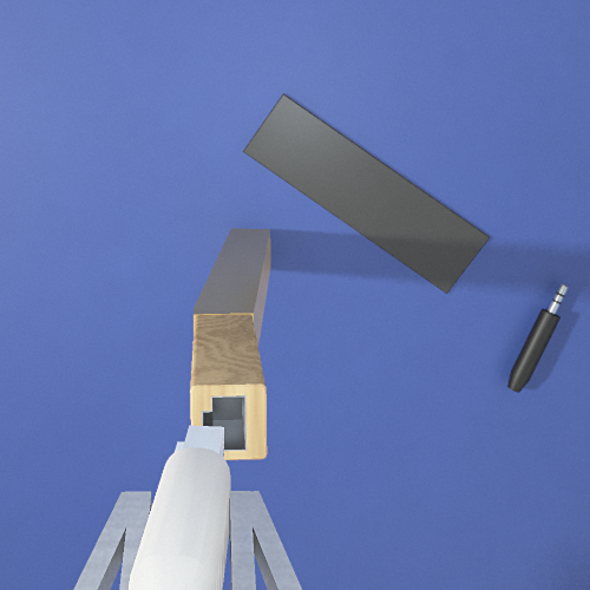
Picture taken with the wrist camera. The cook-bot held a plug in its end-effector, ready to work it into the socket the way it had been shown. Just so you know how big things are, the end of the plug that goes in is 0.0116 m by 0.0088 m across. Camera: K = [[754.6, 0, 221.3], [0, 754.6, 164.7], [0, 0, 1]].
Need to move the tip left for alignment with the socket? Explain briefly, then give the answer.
Tip at (206, 454), socket at (228, 423)
Gap along the axis ≈ 22.9 mm
Pushed straight in, it lands at (206, 404)
Its miss has a component of 21.4 px left
Scale that way ≈ 4.54 px/mm
Offset = 21.4 / 4.54 = 4.7 mm
Answer: No
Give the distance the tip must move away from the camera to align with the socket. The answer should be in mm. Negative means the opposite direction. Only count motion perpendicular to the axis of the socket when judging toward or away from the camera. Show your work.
Tip at (206, 454), socket at (228, 423)
Gap along the axis ≈ 22.9 mm
Pushed straight in, it lands at (206, 404)
Its miss has a component of 19.8 px toward the camera
Scale that way ≈ 4.36 px/mm
Offset = 19.8 / 4.36 = 4.5 mm
Answer: +4.5
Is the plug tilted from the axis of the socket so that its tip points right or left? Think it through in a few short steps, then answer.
Tip at (206, 454)
30 mm back along its center line: (185, 552)
If it were straight, that would be at (206, 551)
The difference has a component of 20.4 px left
At about 6.65 px/mm, that's 20.4 / 6.65 = 3.1 mm
Its tail end leans asin(3.1 / 30) = 6° that way, so its tip points right
Answer: Right
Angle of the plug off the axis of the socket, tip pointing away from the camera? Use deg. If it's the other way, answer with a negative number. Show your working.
If it were straight, the plug would be seen about 27° from end-on
It's seen about 28° from end-on
Its tail end leans 28 - 27 = 1° away from the camera, so its tip points toward the camera
Answer: -1
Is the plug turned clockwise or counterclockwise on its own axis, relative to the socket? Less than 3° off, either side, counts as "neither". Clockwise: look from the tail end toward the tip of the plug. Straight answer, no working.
neither
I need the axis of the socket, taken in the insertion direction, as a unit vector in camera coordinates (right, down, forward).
[-0.02, -0.10, 0.99]
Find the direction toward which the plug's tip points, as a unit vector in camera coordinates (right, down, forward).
[0.08, -0.11, 0.99]
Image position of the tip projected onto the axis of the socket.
(232, 476)
